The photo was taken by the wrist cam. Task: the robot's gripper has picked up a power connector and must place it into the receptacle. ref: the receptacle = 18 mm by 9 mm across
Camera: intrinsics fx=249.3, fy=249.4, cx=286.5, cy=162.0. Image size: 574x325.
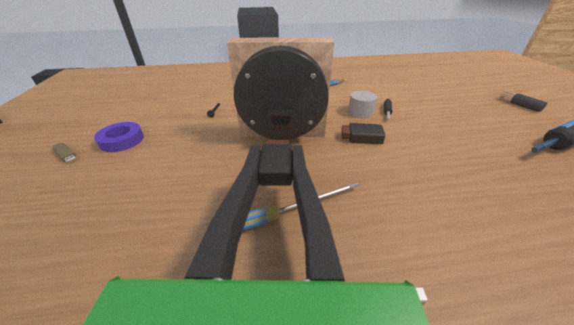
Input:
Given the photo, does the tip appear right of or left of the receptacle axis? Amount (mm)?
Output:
left, 1 mm
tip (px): (278, 144)
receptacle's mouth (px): (280, 120)
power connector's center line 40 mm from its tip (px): (275, 176)
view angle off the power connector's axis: 34.3°
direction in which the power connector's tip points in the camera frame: [0.02, -0.62, 0.78]
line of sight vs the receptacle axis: 28.9°
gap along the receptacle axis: 40 mm
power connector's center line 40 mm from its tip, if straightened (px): (275, 176)
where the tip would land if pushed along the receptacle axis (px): (279, 120)
